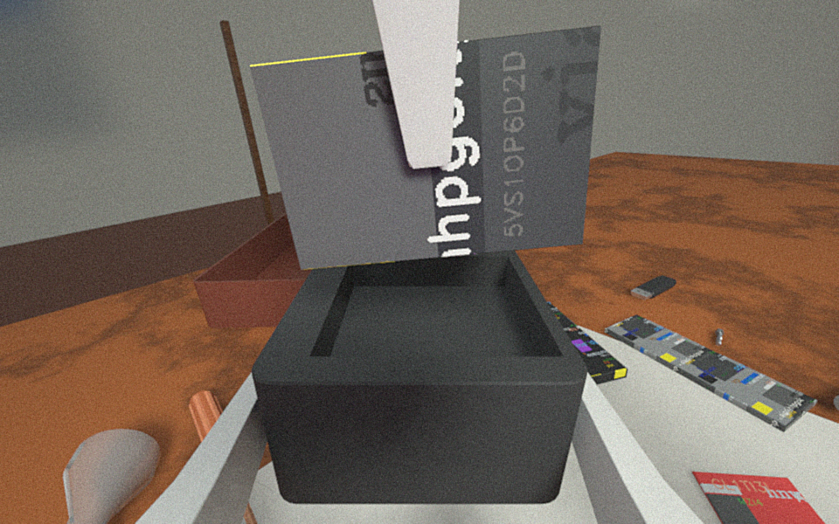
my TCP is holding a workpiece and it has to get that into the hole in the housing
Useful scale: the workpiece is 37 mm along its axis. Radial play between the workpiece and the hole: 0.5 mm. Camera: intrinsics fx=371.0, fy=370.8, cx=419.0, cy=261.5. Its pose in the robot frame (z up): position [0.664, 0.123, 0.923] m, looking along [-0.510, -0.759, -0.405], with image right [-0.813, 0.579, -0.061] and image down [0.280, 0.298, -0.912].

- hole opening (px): (432, 294)
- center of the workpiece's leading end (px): (434, 216)
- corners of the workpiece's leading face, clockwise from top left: (349, 199), (515, 183), (582, 244), (301, 270)
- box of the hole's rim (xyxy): [309, 256, 563, 356]
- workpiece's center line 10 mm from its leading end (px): (431, 179)
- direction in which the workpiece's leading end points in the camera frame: [0.10, 0.91, 0.40]
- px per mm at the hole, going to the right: 3.4
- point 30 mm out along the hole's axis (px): (434, 195)
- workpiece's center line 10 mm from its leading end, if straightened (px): (435, 179)
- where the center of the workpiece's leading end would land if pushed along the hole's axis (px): (433, 294)
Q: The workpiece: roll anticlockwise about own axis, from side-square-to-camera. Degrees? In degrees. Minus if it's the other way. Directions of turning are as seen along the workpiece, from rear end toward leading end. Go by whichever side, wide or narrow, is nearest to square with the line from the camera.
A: 0.7
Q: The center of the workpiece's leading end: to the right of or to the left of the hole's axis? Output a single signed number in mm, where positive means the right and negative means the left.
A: 0.2
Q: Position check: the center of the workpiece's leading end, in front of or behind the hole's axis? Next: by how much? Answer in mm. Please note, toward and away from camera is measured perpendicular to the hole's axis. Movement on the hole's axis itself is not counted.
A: 0.0 mm
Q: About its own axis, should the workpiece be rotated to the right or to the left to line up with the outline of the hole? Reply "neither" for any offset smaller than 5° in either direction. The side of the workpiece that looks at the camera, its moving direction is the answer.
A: neither
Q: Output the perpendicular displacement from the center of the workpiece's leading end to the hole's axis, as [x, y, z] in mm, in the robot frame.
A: [0.2, -0.1, 0.0]
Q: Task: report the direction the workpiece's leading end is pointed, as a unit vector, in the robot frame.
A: [-0.03, 0.02, -1.00]
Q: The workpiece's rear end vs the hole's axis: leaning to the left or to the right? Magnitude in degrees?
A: 5.7° left
